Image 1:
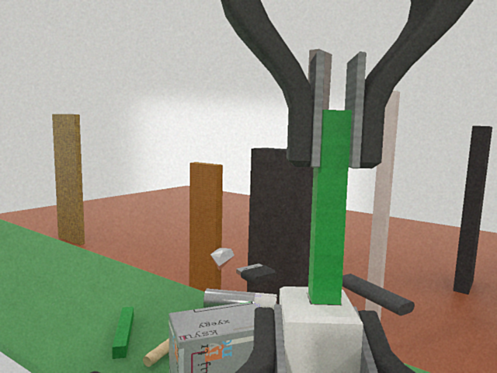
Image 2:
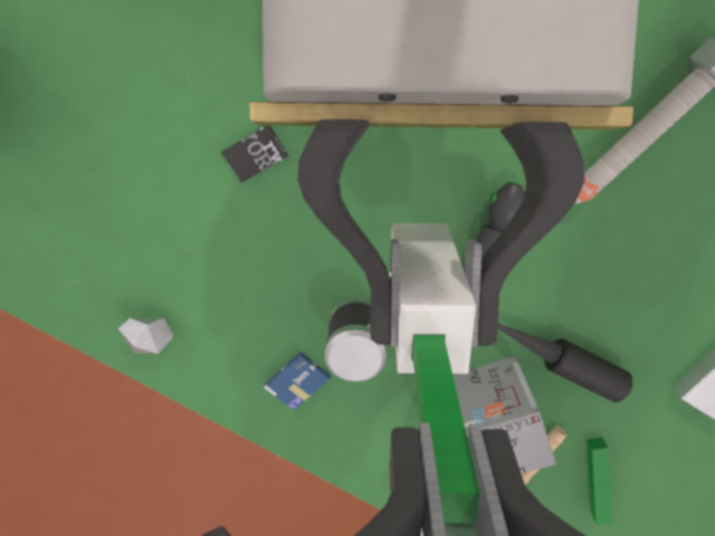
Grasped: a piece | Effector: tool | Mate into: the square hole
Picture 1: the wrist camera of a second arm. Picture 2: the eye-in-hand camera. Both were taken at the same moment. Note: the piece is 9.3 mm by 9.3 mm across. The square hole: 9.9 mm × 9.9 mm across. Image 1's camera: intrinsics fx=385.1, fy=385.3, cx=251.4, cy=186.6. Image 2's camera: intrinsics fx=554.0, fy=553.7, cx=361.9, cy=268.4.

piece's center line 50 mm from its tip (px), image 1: [331, 146]
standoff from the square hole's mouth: 0.2 mm
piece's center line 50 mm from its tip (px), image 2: [449, 468]
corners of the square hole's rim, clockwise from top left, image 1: [306, 292], [335, 293], [341, 305], [310, 304]
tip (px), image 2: [428, 347]
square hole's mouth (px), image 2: [428, 347]
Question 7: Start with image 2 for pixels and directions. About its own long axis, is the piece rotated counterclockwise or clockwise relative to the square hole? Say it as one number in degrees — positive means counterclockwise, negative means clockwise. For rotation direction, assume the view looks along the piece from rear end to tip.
0
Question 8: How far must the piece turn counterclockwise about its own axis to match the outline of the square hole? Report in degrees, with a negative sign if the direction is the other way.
0
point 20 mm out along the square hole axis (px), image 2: [435, 387]
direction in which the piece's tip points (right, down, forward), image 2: [0.01, -0.44, 0.90]
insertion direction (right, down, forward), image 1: [-0.03, 0.99, 0.12]
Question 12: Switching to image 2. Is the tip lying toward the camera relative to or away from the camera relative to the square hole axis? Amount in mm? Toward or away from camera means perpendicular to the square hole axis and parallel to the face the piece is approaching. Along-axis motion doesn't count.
toward, 0.2 mm
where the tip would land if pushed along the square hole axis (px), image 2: [428, 347]
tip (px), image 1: [324, 298]
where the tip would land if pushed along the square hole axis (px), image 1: [323, 298]
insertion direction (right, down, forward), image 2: [0.01, -0.44, 0.90]
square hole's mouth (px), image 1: [323, 298]
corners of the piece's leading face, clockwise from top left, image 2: [414, 334], [443, 335], [441, 359], [412, 359]
